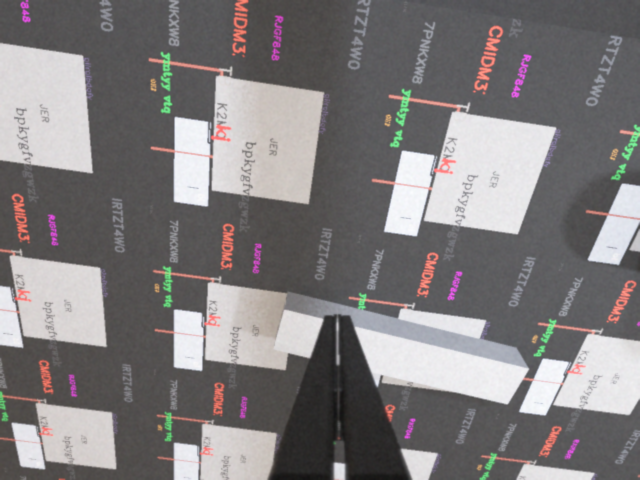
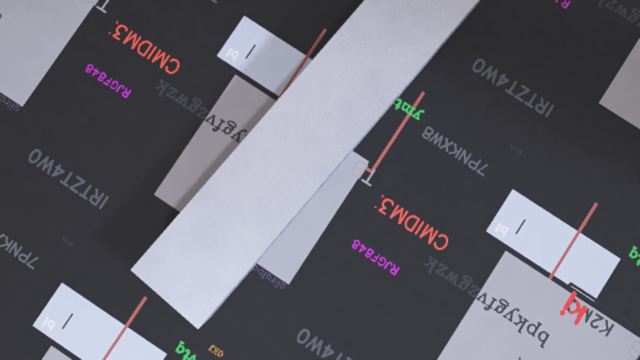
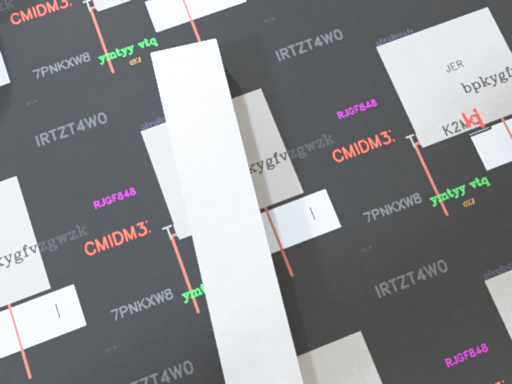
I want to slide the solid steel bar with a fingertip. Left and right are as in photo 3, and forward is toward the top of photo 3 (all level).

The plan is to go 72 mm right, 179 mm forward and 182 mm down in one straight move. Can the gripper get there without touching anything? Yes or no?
No
